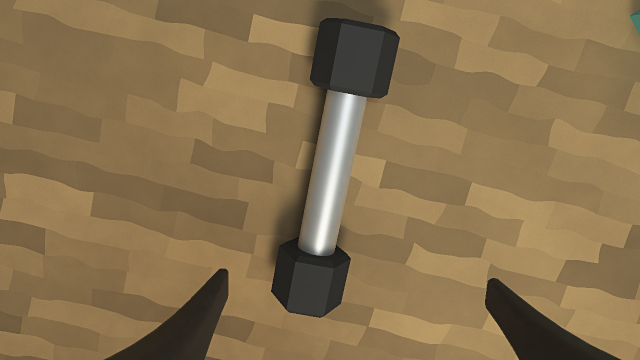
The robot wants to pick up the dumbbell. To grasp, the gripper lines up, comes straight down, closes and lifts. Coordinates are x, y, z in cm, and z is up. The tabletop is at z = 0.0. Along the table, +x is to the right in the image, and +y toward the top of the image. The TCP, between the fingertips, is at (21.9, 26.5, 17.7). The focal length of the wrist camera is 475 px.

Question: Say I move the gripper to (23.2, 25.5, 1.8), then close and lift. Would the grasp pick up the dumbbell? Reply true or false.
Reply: true

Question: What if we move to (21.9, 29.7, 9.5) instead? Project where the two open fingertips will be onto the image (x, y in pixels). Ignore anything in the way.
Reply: (260, 136) and (430, 142)

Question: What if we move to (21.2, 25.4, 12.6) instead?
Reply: (236, 252) and (424, 259)
